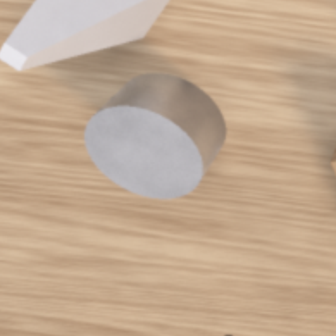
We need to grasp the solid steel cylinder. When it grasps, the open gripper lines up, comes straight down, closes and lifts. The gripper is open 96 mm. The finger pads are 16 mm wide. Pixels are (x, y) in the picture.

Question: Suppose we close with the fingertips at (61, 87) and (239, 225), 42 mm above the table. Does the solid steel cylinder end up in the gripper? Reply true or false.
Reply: false
